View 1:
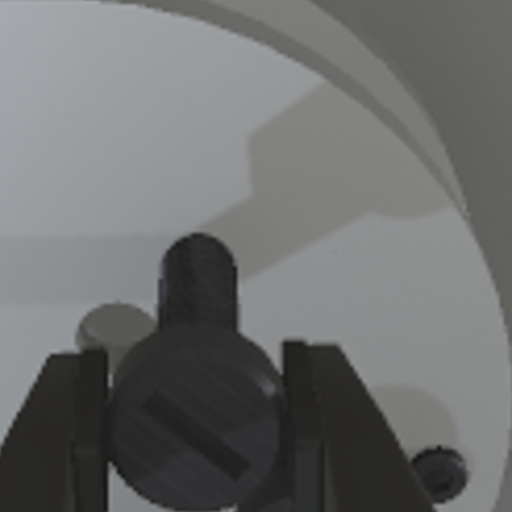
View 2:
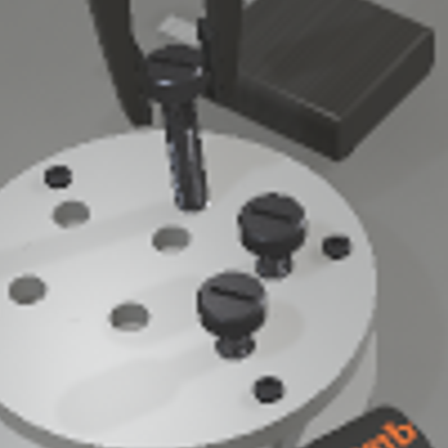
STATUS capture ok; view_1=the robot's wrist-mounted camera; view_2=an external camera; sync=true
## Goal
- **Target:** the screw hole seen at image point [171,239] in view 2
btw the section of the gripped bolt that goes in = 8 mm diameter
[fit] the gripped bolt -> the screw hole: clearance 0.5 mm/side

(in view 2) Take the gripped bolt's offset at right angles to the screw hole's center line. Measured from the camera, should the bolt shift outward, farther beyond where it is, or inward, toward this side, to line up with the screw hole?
Inward
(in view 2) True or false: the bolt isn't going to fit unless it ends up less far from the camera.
True
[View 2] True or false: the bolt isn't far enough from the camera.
False
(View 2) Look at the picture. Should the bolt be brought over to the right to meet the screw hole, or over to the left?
left
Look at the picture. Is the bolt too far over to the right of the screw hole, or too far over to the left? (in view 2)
right
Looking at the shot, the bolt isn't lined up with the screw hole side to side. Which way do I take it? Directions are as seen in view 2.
Left
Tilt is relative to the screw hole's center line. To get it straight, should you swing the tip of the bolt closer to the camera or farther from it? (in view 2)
farther
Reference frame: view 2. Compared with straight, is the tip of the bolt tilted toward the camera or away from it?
The tip is tilted 7° toward the camera.
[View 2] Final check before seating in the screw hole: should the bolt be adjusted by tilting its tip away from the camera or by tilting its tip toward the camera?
It should be adjusted by tilting its tip 7° away from the camera.
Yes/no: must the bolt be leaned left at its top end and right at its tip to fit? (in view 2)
no
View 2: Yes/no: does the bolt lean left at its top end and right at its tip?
yes
